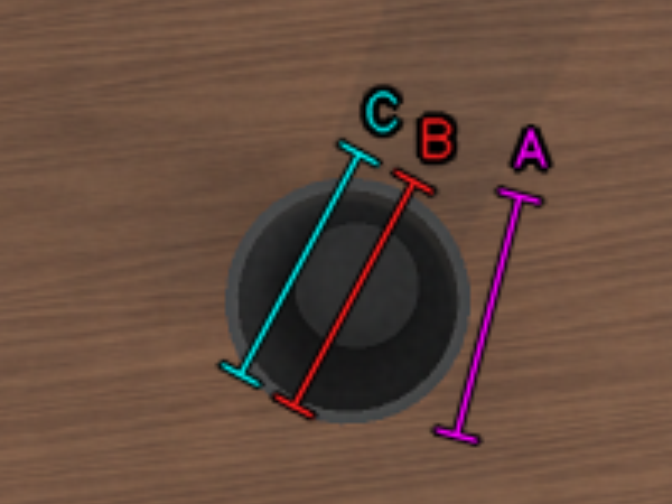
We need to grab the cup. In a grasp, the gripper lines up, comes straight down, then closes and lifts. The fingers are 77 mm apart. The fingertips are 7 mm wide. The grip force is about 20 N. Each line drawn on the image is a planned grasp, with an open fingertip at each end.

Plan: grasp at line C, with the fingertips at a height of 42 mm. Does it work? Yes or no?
Yes
